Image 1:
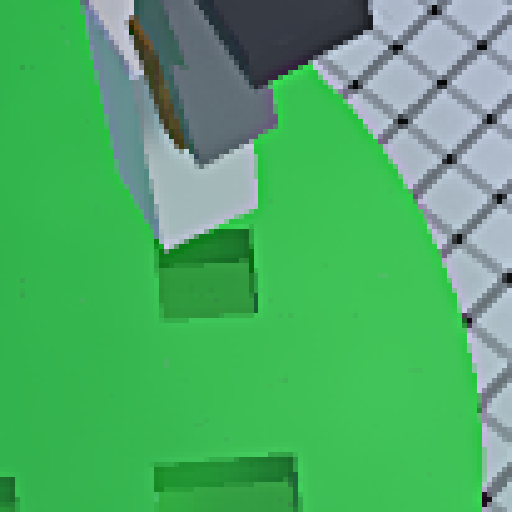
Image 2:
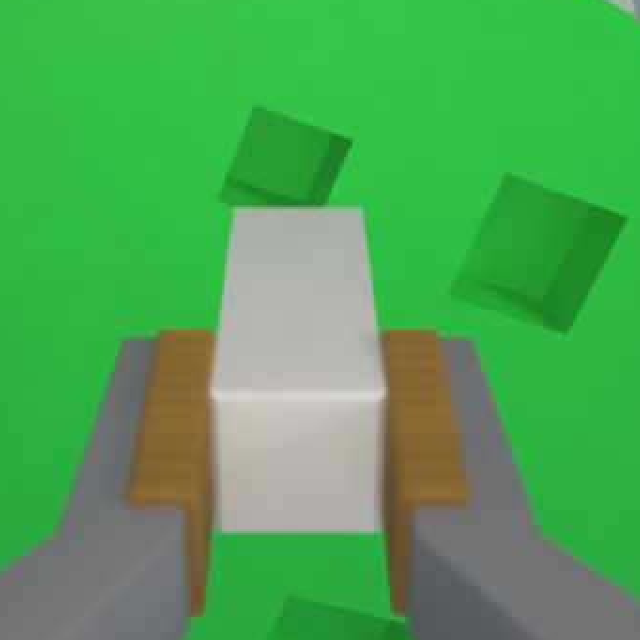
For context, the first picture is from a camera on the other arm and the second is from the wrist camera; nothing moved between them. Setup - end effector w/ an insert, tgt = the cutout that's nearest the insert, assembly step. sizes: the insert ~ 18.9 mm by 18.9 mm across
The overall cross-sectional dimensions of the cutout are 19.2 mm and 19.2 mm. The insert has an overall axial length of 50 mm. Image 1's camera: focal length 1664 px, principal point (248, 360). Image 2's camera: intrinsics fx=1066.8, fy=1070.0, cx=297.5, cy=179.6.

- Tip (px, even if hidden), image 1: (188, 191)
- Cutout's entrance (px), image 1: (206, 273)
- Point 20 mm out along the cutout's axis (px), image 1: (206, 225)
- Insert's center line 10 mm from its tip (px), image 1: (183, 159)
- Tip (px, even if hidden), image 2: (298, 262)
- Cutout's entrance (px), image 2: (284, 170)
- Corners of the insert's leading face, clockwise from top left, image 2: (240, 210), (355, 210), (353, 312), (242, 312)
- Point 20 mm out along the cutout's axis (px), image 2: (296, 212)
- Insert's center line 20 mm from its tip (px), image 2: (298, 329)
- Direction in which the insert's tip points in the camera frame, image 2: [0.00, -0.38, 0.92]
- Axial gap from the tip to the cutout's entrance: 33 mm
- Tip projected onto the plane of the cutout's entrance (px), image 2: (277, 185)
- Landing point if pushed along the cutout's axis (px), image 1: (190, 274)
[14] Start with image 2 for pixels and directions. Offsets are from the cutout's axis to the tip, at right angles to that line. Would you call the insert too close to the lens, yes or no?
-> No
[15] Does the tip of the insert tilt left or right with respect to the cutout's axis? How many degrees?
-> 7 degrees right
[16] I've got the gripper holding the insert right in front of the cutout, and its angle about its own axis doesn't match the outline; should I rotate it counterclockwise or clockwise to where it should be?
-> Rotate it 22° clockwise.
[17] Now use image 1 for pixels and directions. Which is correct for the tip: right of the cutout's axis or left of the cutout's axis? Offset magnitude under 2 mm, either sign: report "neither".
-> Left
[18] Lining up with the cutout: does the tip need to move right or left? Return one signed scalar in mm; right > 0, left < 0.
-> 3
